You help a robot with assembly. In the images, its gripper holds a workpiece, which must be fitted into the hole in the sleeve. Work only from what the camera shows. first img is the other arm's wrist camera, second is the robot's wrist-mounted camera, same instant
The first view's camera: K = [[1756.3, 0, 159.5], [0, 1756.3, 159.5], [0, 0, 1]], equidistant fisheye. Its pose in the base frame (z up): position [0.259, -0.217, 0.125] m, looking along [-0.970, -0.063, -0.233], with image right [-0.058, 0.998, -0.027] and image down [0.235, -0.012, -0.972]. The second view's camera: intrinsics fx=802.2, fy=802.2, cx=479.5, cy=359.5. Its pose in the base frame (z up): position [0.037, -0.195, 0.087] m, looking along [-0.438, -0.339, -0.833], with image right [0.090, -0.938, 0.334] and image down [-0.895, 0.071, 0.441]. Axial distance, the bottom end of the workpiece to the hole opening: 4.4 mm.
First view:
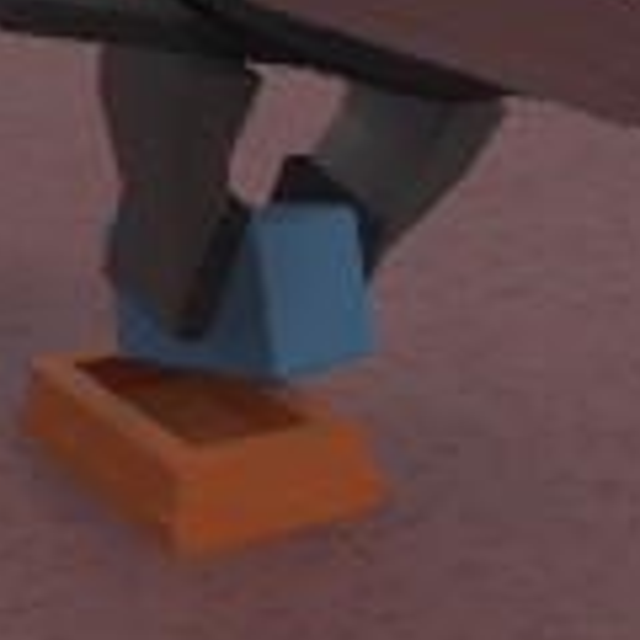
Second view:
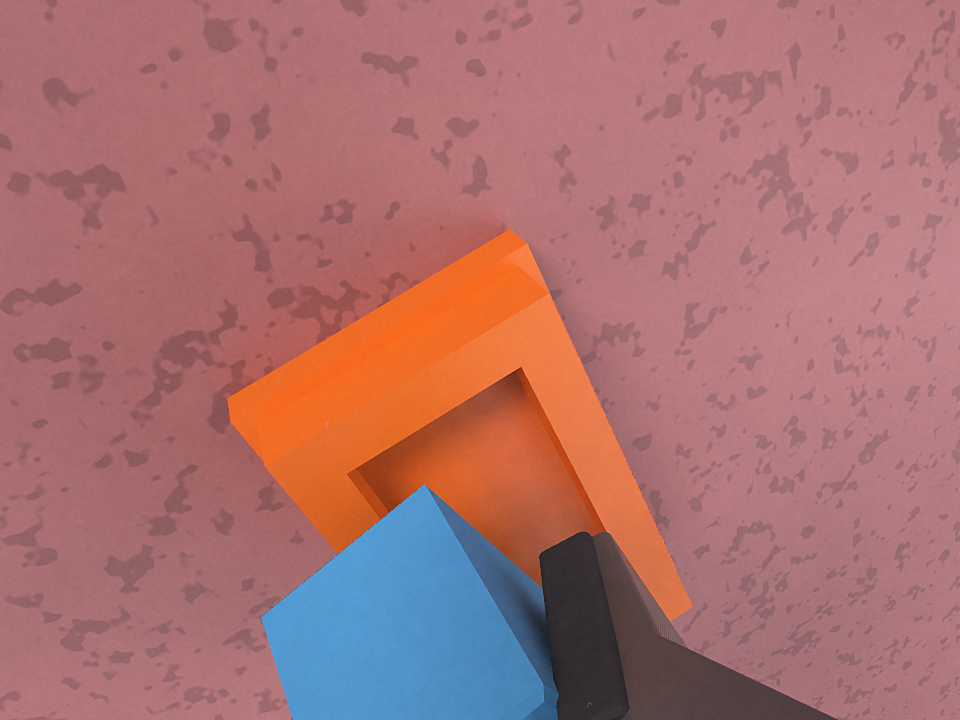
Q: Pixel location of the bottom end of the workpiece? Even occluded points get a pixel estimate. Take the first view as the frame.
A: (242, 357)
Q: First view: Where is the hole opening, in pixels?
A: (186, 391)
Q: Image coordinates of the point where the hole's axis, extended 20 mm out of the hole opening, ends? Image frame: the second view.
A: (586, 669)
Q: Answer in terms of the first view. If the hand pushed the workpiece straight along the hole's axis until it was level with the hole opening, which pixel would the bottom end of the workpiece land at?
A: (242, 380)
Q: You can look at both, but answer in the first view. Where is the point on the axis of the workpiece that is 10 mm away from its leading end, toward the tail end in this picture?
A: (234, 302)
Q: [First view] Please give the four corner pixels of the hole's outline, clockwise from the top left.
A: (70, 363), (179, 342), (313, 422), (194, 450)
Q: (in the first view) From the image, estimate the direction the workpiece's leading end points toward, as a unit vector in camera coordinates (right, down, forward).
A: [0.15, 0.98, 0.09]
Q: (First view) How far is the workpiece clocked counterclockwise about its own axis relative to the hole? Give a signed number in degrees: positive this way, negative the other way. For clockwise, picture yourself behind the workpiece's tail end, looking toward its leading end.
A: 9
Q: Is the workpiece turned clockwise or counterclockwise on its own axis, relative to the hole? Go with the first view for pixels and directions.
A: counterclockwise
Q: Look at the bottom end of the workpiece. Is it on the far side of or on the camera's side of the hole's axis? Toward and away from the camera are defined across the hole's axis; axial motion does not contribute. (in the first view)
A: far side
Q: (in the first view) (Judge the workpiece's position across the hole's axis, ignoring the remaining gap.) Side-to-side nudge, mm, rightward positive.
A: -10.0 mm
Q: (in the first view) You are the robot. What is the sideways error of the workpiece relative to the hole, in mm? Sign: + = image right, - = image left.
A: +10.0 mm
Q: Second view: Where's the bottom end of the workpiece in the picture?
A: (449, 620)
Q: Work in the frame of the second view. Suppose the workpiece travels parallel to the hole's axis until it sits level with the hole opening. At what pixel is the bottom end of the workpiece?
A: (439, 595)
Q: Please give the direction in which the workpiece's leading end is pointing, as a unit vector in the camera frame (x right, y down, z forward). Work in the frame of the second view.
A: [-0.44, -0.54, 0.72]
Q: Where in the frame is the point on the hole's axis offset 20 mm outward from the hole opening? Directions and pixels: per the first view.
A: (183, 282)
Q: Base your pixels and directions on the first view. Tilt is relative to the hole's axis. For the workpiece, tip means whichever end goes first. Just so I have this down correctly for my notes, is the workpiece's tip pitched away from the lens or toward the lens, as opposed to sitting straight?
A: Toward
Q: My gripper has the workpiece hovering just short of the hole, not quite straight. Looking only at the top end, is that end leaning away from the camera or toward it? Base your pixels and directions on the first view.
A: Away from the camera.
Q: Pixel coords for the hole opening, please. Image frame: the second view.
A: (515, 548)
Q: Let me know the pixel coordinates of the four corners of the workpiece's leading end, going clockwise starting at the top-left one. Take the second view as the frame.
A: (270, 608), (419, 487), (580, 628), (471, 716)
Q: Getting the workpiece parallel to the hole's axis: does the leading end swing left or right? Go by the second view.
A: right
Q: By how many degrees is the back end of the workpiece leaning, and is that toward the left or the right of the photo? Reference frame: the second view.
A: 3°, toward the right.
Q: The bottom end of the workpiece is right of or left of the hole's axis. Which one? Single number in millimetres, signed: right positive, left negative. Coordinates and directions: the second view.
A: -11.2
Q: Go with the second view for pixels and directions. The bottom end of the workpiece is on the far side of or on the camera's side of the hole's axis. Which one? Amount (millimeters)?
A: far side, 0.8 mm
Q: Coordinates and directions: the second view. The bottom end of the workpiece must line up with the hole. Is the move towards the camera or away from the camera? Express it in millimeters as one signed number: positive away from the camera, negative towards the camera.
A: -0.8
